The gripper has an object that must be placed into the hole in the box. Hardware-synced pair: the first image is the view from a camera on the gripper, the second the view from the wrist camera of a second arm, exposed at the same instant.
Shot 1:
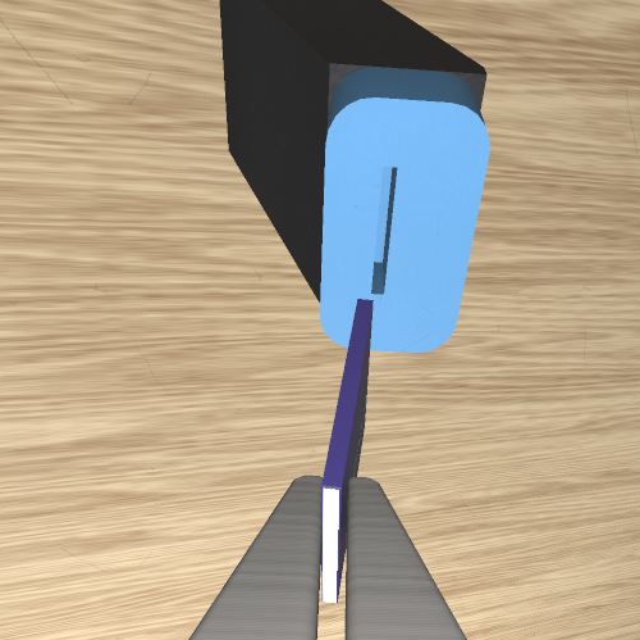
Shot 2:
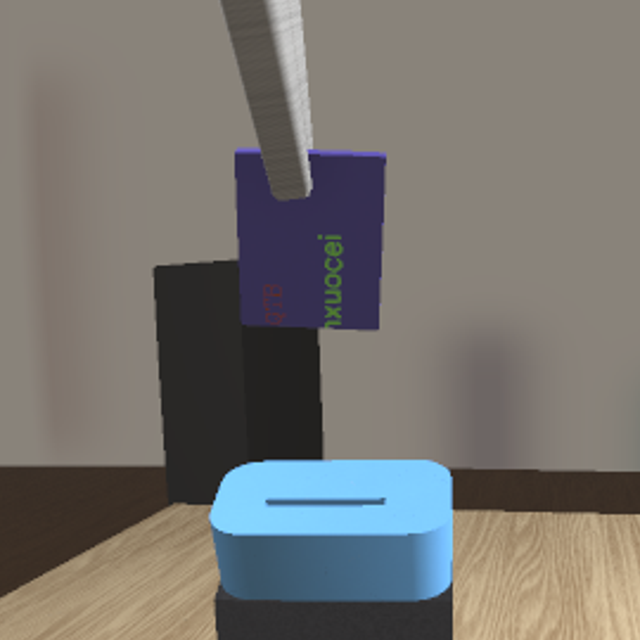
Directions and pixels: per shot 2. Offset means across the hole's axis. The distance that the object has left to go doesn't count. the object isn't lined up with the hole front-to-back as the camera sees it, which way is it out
forward, toward the camera

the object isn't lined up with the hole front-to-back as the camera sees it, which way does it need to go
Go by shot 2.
back, away from the camera

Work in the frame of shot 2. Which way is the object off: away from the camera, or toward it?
toward

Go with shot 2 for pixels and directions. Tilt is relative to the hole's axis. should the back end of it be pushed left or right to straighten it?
left

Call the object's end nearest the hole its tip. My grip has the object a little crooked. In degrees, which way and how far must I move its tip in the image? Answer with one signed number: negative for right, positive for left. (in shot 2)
-5°

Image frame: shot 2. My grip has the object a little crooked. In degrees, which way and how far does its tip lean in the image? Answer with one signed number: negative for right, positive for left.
5°

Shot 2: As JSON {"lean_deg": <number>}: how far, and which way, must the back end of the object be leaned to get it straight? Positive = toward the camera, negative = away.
{"lean_deg": -7}

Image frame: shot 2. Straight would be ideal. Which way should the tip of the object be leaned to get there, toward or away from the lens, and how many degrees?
Toward the lens, 7°

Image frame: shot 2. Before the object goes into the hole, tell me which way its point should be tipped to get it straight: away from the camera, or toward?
Toward
